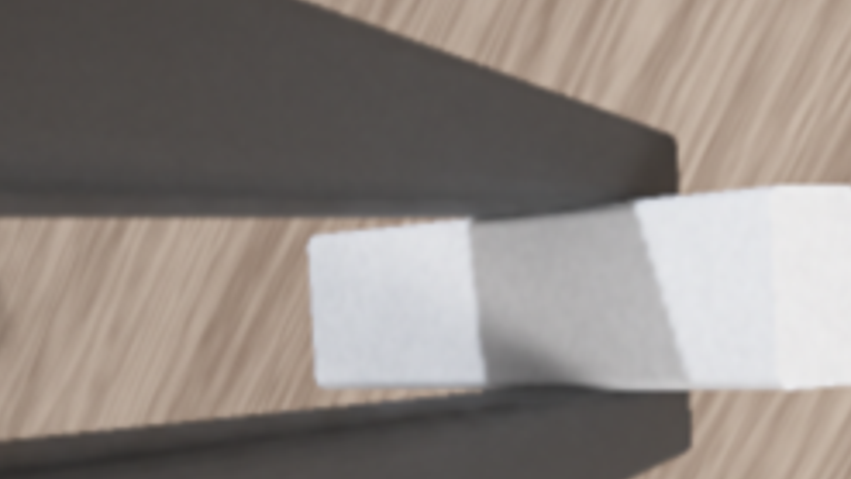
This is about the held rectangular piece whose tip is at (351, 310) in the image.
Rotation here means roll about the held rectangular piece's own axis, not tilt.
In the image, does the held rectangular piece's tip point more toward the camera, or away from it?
away
